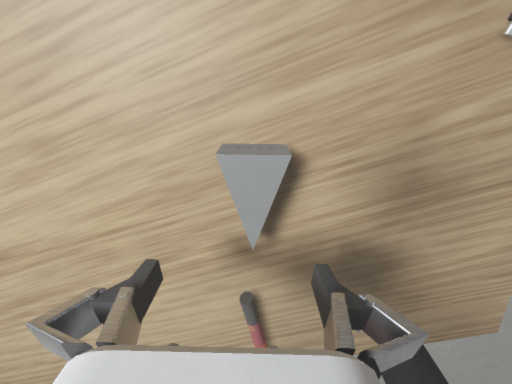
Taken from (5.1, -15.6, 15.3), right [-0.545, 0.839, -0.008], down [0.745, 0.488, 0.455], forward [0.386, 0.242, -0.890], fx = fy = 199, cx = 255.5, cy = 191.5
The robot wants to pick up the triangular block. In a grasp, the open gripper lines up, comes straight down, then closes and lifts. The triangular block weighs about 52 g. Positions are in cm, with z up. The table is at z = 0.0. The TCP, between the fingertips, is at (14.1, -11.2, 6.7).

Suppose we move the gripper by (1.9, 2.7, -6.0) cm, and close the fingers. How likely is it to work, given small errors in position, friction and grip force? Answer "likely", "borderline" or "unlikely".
unlikely

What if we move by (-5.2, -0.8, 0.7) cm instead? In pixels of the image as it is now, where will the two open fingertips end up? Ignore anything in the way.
(178, 208) and (375, 214)

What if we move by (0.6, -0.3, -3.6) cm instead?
(174, 235) and (293, 239)

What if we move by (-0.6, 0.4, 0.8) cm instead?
(164, 277) and (327, 282)

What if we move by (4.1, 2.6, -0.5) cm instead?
(177, 311) and (302, 314)
